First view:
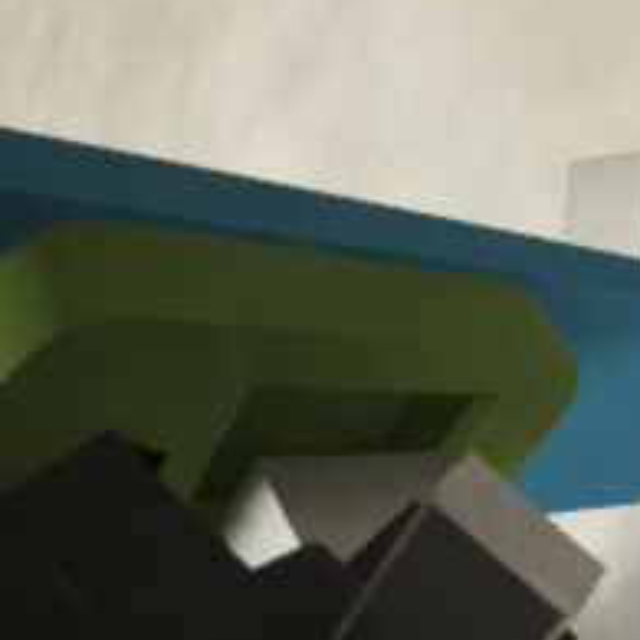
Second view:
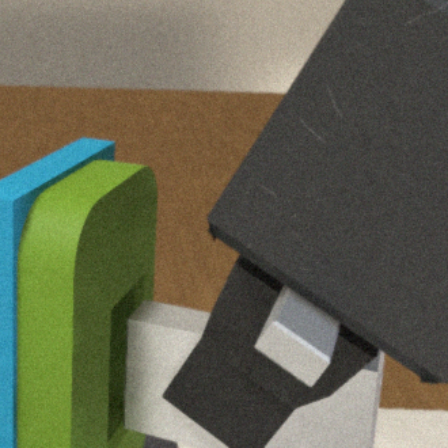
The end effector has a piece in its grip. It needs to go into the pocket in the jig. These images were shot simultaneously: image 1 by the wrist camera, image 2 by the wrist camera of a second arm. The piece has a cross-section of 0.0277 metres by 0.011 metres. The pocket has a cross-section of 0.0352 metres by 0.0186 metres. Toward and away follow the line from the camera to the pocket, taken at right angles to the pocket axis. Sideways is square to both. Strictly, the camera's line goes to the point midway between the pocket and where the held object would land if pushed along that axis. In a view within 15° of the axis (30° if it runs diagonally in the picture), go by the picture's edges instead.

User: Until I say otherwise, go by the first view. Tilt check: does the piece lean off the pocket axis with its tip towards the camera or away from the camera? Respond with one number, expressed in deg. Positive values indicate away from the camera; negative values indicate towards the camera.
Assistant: 0

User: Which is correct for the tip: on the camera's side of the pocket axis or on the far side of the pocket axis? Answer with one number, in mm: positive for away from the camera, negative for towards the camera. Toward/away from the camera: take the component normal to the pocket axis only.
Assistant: -0.3

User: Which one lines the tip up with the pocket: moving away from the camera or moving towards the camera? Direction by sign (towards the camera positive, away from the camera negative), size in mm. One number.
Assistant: -0.3

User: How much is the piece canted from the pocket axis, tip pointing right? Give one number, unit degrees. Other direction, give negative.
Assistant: 0

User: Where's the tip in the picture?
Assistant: x=330, y=482

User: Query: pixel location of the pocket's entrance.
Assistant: x=344, y=457

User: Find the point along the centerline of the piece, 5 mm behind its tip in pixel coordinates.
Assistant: x=348, y=516

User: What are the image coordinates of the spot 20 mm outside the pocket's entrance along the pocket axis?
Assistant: x=424, y=595

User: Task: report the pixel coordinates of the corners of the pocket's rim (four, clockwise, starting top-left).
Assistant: x=255, y=399, x=484, y=403, x=415, y=500, x=194, y=517

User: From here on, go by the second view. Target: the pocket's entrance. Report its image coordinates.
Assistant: x=126, y=365

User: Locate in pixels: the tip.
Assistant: x=131, y=362

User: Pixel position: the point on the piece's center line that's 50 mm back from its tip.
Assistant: x=351, y=414

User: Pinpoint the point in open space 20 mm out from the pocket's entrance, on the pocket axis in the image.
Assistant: x=206, y=384

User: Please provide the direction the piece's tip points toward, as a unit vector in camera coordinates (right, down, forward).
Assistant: [-0.92, -0.11, 0.37]

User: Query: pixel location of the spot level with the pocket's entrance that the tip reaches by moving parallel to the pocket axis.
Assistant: x=123, y=360

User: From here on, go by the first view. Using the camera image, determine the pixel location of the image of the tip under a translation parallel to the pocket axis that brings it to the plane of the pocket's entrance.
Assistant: x=322, y=468

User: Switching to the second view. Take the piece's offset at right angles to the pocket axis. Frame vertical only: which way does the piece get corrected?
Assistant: Toward the bottom

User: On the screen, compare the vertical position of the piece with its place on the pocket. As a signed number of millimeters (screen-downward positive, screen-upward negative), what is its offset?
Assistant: -1.0 mm

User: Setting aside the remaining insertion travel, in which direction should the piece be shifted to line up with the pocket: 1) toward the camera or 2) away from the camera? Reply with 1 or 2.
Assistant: 2

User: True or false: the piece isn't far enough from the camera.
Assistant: True
